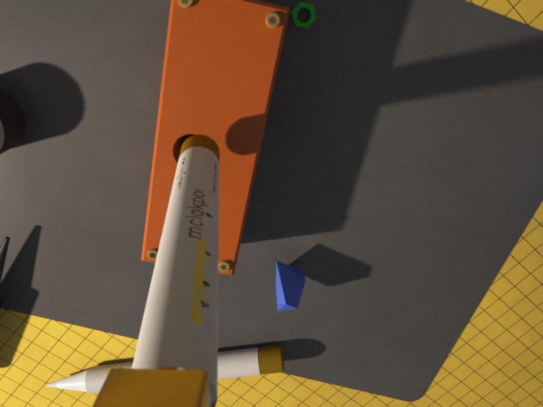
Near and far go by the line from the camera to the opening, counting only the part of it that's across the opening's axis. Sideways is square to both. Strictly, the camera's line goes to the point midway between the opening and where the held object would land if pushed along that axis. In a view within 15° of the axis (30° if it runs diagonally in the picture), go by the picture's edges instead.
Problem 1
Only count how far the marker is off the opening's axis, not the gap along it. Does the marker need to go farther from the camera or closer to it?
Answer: Farther from the camera, by 4.5 mm.
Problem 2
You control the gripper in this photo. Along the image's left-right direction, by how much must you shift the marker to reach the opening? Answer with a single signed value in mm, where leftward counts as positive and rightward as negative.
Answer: +3.1 mm
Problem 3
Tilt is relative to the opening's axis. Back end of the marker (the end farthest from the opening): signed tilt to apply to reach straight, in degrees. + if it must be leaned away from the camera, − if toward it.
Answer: -2.3°
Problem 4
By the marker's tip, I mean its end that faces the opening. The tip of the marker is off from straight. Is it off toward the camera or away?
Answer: toward
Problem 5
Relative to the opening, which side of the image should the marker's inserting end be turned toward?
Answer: Right
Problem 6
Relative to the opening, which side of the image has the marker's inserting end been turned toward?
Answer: Left
